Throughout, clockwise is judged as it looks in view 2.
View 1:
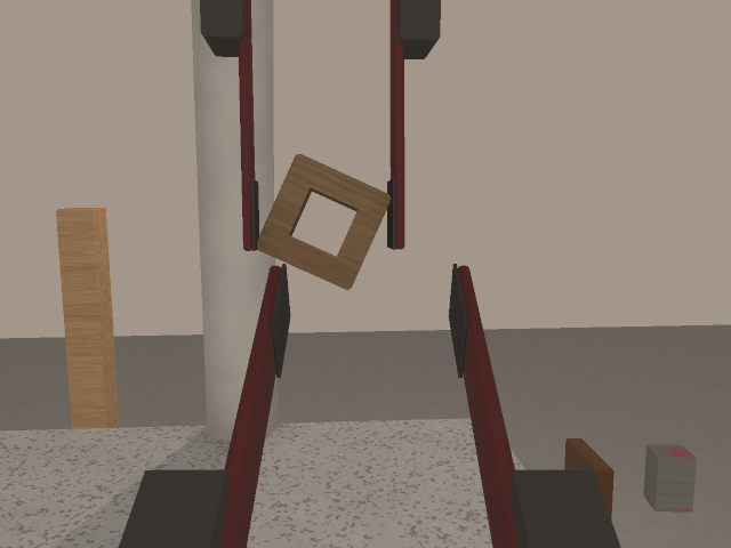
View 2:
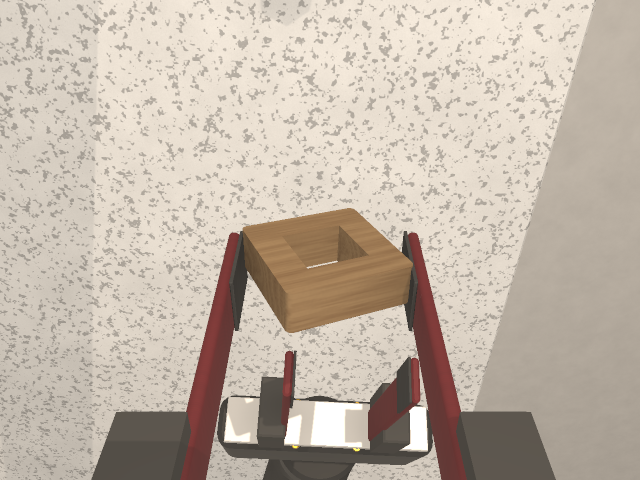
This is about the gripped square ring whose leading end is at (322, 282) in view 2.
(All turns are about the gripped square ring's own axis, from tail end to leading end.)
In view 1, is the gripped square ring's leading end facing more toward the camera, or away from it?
Toward
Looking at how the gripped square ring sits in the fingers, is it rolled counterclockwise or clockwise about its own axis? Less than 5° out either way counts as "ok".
Counterclockwise
